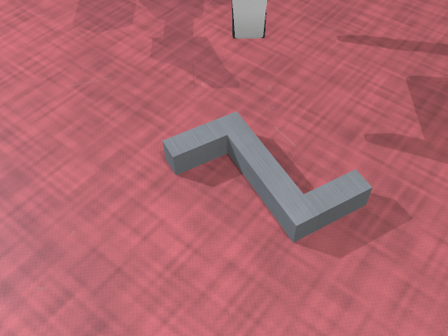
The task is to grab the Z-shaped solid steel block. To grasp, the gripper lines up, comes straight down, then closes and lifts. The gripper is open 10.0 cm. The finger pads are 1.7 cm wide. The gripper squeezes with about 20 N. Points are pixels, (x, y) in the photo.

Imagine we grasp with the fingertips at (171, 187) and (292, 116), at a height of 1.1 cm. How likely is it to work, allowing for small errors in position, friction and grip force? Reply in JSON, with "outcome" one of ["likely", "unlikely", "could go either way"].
{"outcome": "likely"}
